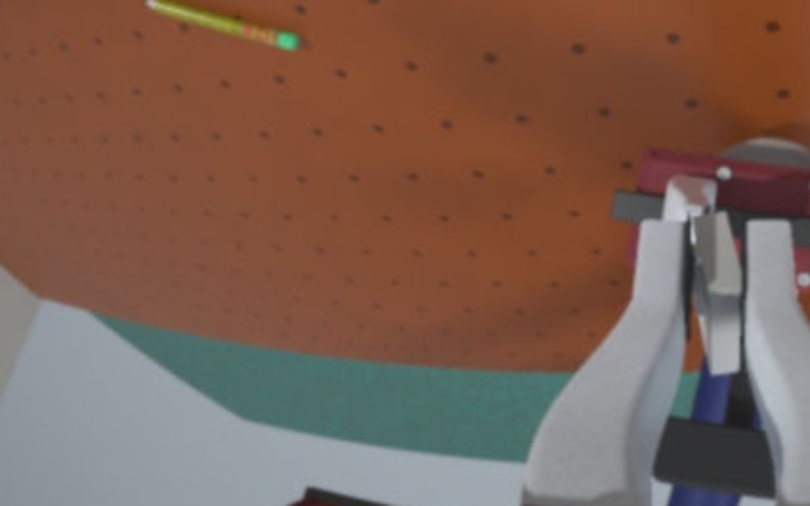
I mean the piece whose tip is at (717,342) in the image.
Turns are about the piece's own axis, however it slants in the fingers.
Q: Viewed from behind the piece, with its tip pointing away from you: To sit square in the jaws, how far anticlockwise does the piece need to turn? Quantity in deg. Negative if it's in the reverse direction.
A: -11
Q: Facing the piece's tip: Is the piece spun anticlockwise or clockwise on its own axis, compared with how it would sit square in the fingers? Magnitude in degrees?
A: 11 degrees clockwise
